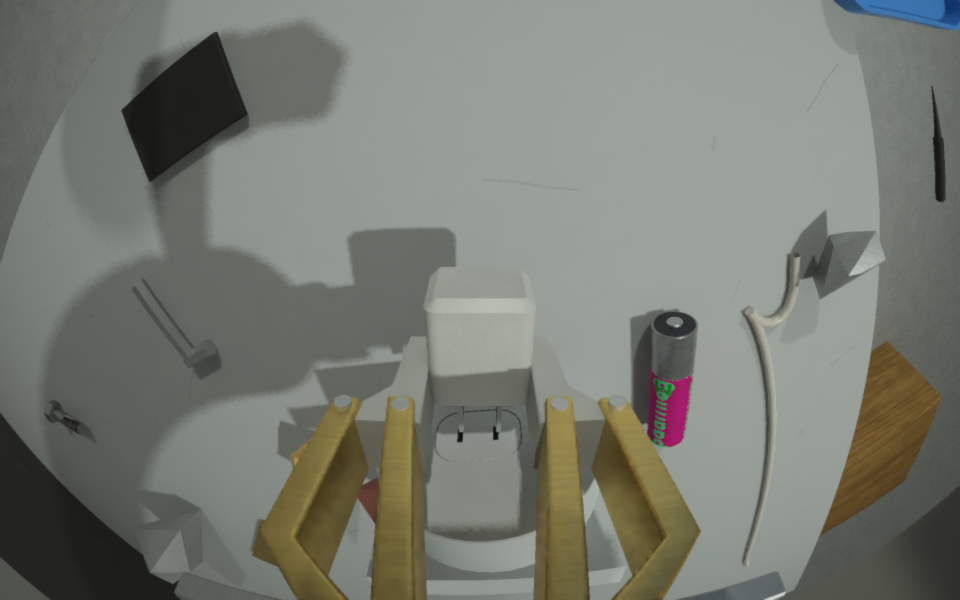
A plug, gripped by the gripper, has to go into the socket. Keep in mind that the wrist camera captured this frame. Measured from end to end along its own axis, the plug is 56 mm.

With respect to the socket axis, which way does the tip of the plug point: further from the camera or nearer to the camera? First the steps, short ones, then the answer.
Tip at [479, 426]
50 mm back along its center line: [479, 301]
If it were straight, that would be at [457, 301]
The difference has a component of 2.3 px nearer to the camera
At about 1.69 px/mm, that's 2.3 / 1.69 = 1.4 mm
Its back end leans asin(1.4 / 50) = 2° that way, so its tip points further from the camera
=> Further

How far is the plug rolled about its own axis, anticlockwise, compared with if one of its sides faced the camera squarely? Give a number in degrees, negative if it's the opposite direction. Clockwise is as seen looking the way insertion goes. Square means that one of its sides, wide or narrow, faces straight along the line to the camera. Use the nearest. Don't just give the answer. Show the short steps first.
Across its tip, its midline runs from [459, 425] to [500, 425]
Square to the camera, that would run from [459, 425] to [500, 425]
So it's rolled about 0°
=> 0
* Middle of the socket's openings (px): [477, 434]
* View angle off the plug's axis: 43 degrees
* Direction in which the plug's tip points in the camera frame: [0.00, 0.87, 0.50]
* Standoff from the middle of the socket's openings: 4.2 mm
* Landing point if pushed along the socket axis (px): [481, 434]
